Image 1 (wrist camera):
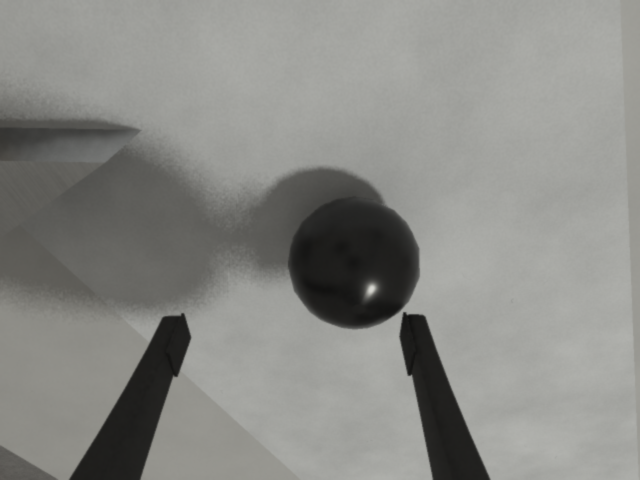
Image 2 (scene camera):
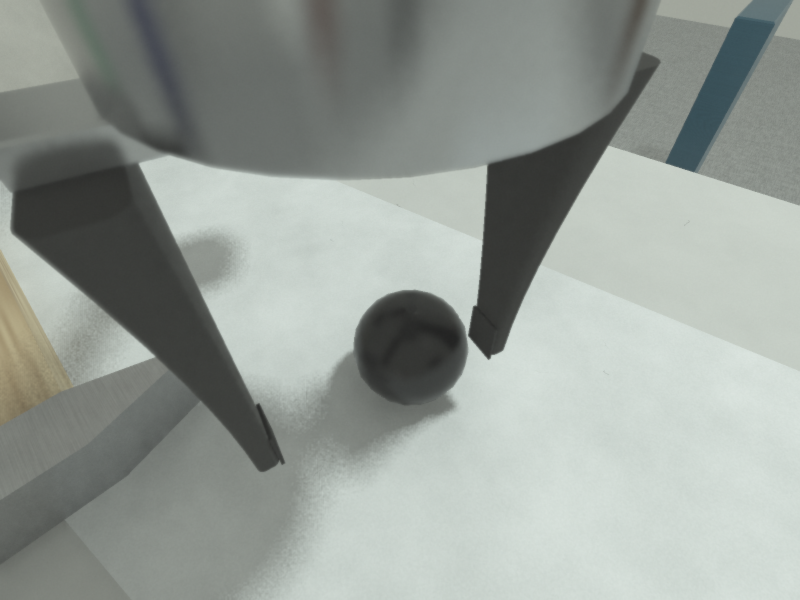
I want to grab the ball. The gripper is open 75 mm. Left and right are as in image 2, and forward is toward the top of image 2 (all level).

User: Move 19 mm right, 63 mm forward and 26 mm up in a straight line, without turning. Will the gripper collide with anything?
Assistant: No.
